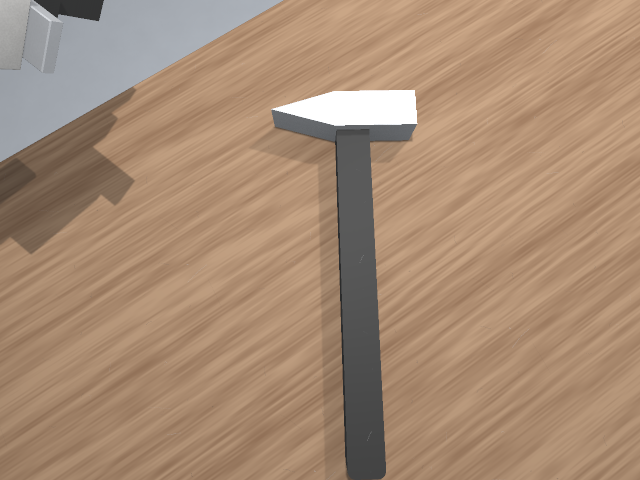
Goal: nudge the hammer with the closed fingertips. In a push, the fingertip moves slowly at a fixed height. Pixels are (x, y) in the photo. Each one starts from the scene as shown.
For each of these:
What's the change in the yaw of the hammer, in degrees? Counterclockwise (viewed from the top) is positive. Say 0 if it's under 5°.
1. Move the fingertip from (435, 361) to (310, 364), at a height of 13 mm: -19
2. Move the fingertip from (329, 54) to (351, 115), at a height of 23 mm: 0
